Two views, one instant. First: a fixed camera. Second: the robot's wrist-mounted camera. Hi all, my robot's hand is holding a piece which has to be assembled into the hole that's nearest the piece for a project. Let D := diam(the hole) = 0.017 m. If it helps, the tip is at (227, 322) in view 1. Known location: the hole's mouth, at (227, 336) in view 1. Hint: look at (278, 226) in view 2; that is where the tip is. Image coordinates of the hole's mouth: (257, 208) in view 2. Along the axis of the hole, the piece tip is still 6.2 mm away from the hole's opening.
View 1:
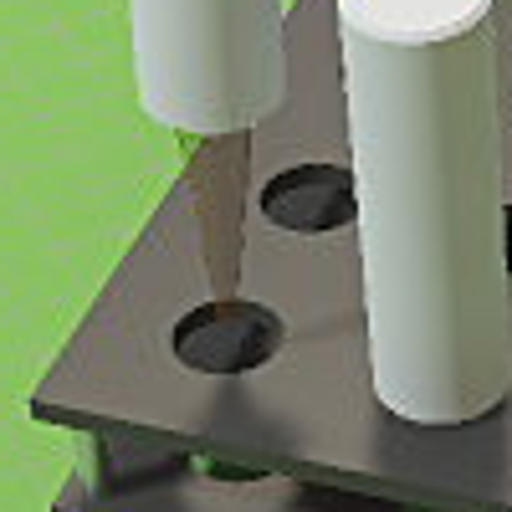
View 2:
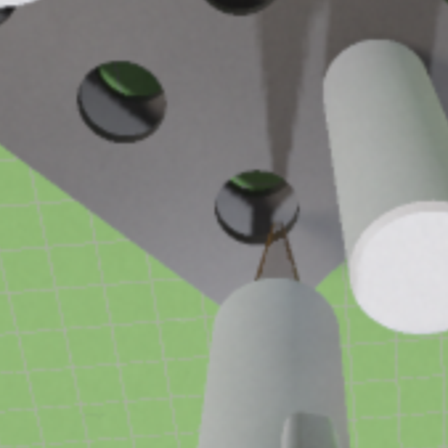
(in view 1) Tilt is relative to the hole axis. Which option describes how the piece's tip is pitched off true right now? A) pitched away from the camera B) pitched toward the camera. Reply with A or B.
B
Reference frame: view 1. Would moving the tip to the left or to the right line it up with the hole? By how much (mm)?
0 mm
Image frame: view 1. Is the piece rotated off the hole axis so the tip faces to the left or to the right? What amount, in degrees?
left, 2.9 degrees
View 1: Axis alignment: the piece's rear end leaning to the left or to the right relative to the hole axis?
right
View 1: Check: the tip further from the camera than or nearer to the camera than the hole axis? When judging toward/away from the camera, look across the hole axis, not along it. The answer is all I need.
nearer
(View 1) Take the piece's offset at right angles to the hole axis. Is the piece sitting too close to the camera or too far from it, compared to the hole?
Too close
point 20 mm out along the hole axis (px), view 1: (213, 231)
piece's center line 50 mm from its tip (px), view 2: (275, 365)
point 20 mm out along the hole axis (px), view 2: (256, 258)
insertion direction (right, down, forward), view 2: [-0.02, -0.43, 0.90]
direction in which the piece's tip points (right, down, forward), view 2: [0.00, -0.38, 0.93]
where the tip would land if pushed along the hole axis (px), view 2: (277, 211)
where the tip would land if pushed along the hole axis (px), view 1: (232, 354)
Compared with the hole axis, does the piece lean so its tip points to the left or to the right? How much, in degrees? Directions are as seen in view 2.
right, 1.1 degrees
